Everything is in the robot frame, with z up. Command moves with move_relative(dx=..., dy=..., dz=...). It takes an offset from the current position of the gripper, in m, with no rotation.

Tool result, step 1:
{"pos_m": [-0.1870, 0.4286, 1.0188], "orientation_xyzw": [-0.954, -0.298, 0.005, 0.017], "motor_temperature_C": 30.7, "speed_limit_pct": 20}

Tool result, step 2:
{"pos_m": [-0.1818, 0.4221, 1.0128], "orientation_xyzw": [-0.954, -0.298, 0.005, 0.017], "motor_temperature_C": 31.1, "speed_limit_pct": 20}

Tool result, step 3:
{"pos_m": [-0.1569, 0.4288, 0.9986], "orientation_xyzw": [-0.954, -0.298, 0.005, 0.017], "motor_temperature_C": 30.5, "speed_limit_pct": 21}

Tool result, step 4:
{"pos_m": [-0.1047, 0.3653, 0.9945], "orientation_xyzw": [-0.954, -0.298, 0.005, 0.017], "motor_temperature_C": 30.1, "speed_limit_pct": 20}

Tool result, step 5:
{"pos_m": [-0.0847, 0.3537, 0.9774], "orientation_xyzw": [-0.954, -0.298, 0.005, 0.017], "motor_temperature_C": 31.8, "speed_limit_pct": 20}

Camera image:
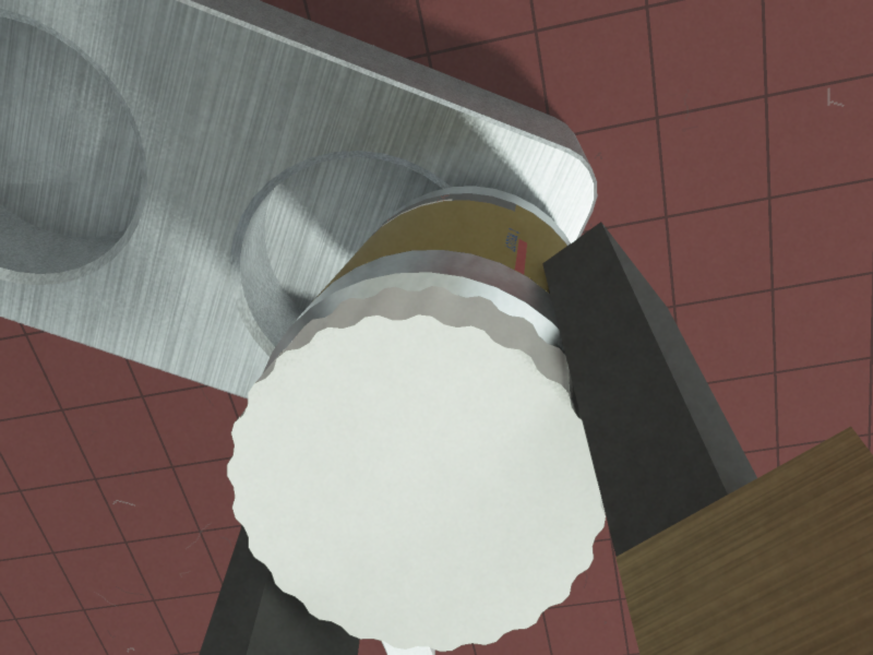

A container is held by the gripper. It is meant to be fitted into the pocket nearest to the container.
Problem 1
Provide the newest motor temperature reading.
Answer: 31.8 C
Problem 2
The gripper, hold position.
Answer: move_relative(dx=0.0000, dy=0.0000, dz=0.0000)
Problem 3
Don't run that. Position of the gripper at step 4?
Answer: [-0.1047, 0.3653, 0.9945]
